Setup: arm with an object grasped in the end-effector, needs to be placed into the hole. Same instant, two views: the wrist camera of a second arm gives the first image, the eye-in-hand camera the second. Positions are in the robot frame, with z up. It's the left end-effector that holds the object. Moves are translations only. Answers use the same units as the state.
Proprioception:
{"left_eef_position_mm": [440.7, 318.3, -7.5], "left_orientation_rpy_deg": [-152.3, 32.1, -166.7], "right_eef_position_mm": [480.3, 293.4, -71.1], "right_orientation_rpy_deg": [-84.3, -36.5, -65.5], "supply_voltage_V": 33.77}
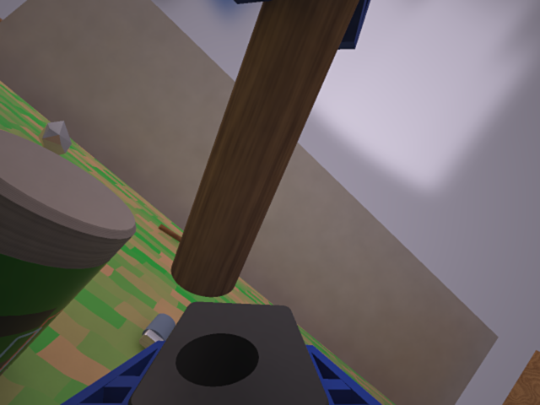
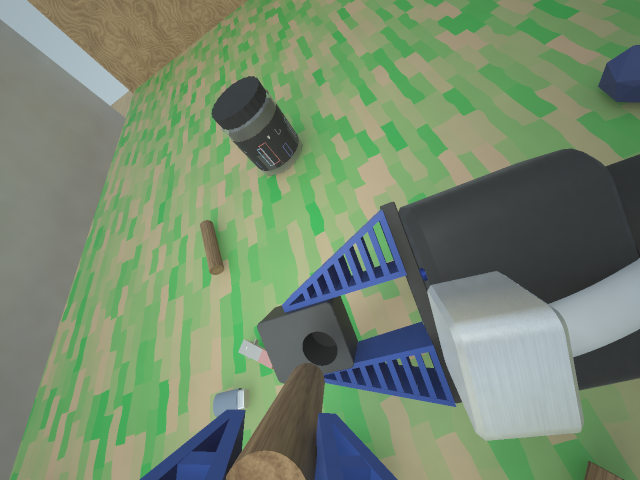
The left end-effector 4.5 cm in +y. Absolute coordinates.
[440.7, 363.3, -7.5]
